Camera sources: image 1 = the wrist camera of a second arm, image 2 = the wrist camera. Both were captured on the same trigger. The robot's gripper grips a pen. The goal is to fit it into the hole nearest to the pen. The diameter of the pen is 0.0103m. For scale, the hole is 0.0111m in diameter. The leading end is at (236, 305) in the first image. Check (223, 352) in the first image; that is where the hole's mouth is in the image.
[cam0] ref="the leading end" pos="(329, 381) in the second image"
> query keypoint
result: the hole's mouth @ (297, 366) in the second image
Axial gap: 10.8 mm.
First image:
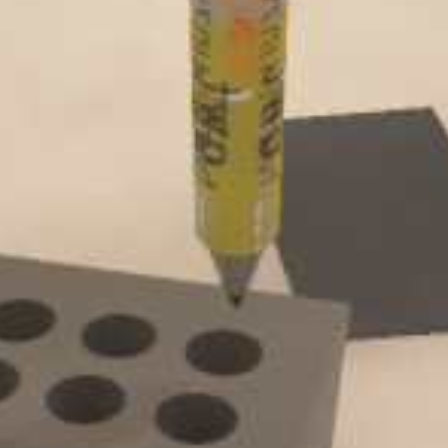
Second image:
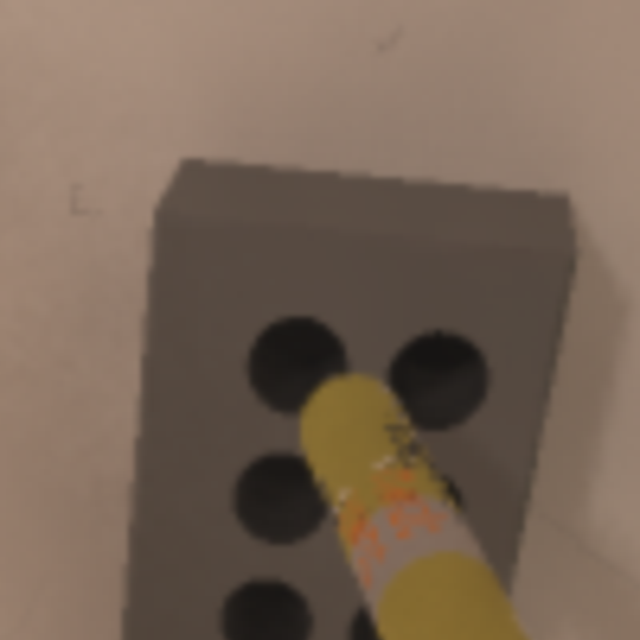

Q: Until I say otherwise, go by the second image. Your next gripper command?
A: Tilt the pen's tail end 12 degrees left, pivoting on its leading end. Shift the pen 3.7 mm left and 2.5 mm away from the camera. Then slide it straight in.

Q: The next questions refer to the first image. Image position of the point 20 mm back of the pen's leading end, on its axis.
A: (237, 189)

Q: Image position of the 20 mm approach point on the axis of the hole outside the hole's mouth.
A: (230, 227)

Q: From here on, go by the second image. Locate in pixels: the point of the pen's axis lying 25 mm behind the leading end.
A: (369, 465)

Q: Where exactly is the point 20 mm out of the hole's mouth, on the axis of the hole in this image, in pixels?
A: (282, 425)

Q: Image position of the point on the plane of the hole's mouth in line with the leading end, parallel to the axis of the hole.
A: (335, 351)

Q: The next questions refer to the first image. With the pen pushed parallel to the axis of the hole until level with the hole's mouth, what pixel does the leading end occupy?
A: (232, 370)

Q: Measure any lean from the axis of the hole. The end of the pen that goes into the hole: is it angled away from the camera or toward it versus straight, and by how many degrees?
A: Away from the camera, 12°

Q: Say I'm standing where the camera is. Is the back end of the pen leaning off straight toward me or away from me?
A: Toward
